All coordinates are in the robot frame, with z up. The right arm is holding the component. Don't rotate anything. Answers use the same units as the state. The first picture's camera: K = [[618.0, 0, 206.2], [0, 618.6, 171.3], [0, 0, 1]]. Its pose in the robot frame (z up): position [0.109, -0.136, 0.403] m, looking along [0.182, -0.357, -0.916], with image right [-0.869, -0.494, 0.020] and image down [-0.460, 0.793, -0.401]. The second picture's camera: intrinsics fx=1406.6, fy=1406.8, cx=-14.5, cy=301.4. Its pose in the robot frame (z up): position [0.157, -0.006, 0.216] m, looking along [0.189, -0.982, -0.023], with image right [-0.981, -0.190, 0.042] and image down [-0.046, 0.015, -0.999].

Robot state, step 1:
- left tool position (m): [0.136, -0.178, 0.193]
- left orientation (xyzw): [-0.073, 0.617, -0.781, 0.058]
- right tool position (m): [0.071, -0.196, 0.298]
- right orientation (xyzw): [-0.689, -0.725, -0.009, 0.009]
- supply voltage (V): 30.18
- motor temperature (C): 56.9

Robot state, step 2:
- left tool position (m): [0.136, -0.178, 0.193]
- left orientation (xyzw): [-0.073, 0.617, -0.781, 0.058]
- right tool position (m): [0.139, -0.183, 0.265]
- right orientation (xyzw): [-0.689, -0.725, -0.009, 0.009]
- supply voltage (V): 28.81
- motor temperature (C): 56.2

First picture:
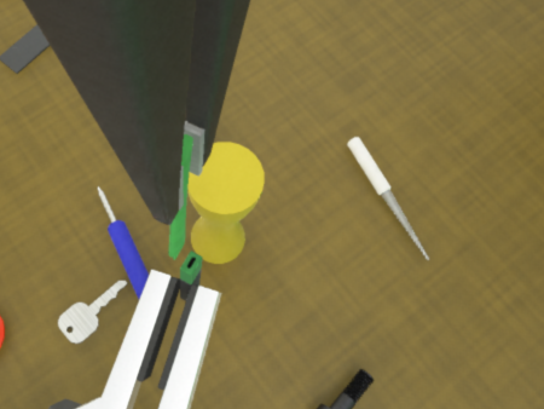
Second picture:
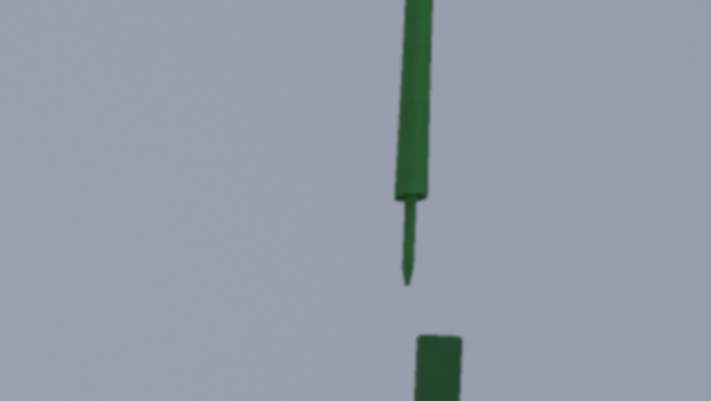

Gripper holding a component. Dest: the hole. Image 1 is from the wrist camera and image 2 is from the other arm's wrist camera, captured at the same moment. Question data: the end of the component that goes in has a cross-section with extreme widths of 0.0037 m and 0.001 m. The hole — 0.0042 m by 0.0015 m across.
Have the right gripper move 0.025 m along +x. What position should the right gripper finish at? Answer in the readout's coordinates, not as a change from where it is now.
[0.164, -0.183, 0.265]

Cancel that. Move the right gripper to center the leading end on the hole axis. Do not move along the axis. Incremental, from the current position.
[-0.004, -0.002, 0.000]
